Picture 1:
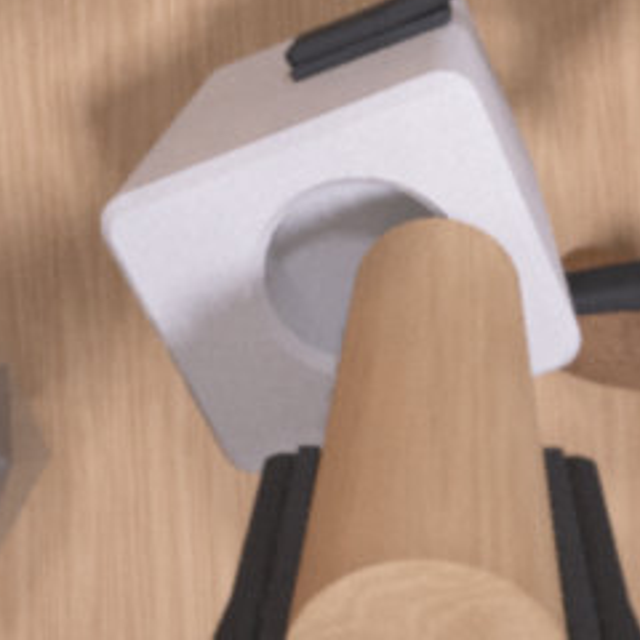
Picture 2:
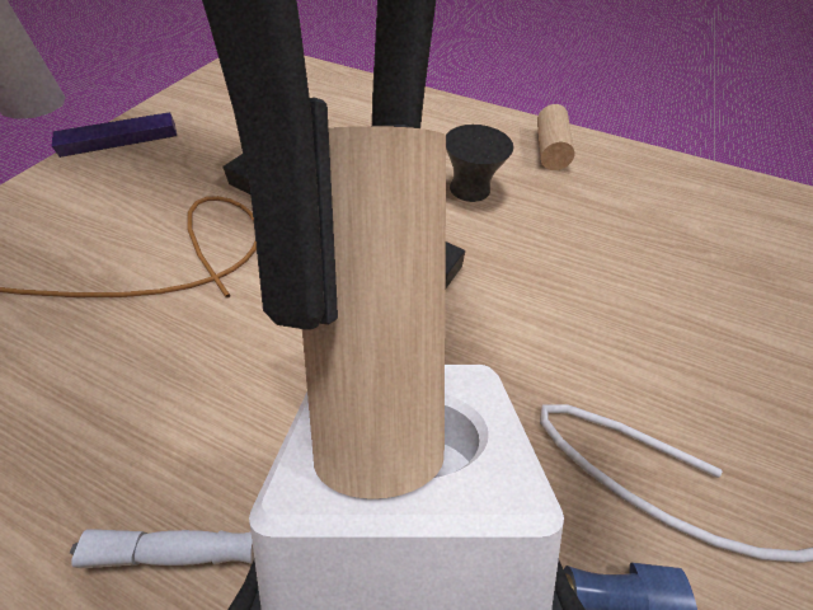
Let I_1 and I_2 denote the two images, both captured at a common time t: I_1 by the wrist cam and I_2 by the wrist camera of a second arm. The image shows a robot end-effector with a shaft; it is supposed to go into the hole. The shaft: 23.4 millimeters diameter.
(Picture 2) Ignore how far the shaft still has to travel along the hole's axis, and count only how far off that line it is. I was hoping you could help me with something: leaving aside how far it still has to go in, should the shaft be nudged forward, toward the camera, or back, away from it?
back
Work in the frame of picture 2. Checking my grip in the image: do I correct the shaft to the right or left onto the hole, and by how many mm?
Right, 5.8 mm
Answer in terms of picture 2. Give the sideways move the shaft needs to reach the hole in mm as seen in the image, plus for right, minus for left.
+5.8 mm
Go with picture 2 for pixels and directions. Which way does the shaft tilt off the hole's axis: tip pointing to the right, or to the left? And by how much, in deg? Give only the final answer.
1 degree right
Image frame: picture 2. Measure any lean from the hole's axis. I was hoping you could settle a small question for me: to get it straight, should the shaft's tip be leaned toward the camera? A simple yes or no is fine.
No
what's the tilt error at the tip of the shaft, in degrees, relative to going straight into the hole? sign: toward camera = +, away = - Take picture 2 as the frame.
+2°
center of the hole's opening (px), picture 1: (361, 280)
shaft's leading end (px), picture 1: (437, 293)
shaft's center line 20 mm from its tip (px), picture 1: (434, 392)
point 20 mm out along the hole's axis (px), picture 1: (347, 373)
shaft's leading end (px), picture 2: (379, 452)
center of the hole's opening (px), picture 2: (409, 426)
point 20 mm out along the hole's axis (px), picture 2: (410, 333)
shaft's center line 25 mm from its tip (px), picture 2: (374, 320)
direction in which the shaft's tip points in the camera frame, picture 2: [0.02, 0.97, 0.26]
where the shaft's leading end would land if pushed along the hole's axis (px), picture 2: (379, 455)
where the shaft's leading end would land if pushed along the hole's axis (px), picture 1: (437, 290)
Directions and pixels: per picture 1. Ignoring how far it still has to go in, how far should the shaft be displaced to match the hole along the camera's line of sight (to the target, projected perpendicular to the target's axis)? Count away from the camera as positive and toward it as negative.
-0.8 mm
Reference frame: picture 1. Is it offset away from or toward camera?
Away
